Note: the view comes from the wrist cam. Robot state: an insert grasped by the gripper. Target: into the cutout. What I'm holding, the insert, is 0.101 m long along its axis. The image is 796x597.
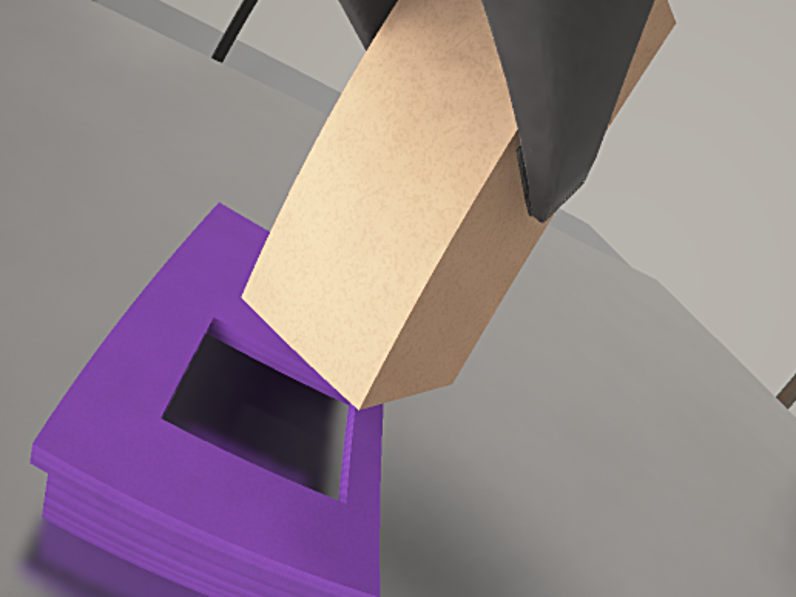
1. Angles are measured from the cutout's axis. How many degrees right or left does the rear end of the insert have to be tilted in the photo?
3° right.

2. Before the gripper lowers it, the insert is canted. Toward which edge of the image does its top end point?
Left

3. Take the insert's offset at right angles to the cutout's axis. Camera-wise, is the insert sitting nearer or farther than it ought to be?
farther

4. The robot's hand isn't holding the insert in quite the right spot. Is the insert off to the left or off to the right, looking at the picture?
It's off to the right.

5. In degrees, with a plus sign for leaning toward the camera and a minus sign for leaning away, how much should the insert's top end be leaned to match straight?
+6°

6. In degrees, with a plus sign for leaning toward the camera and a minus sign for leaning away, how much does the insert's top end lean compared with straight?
-6°

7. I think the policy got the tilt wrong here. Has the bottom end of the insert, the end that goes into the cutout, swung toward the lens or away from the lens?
toward
